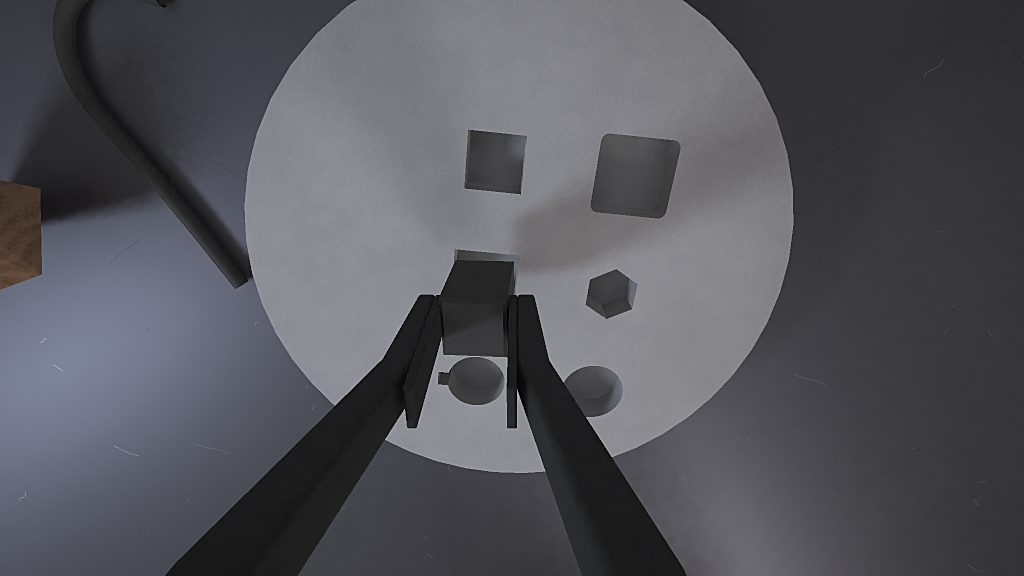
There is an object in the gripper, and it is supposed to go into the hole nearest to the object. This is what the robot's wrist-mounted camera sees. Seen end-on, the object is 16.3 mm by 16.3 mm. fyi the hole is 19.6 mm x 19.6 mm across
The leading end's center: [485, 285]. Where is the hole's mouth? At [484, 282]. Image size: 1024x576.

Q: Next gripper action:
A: Swing the object's back end 4° right and 4° to the near side, pivoting on its leading end. Roll it 6° clockwise, as seen from its back end. Shift the object 3.8 mm to the far side. Then guide it straight in.
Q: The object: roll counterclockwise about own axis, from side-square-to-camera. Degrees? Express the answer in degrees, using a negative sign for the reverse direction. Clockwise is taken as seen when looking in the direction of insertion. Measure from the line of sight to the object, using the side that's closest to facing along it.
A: 16
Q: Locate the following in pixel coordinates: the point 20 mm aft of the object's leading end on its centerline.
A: [475, 321]
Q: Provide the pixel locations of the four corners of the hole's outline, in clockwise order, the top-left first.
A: [454, 249], [519, 255], [513, 313], [451, 307]
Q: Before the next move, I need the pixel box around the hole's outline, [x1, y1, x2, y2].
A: [451, 249, 519, 313]
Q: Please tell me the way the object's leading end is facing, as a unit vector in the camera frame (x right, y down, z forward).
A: [0.08, -0.45, 0.89]
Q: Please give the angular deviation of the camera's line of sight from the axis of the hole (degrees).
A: 23°
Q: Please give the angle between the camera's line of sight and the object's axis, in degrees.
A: 28°
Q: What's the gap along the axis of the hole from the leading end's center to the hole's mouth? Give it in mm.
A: 11.1 mm
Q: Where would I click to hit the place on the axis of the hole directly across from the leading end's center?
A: [482, 297]
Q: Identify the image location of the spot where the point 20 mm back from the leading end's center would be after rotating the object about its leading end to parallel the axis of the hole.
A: [481, 317]
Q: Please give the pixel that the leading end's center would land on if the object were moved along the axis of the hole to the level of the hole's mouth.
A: [487, 271]
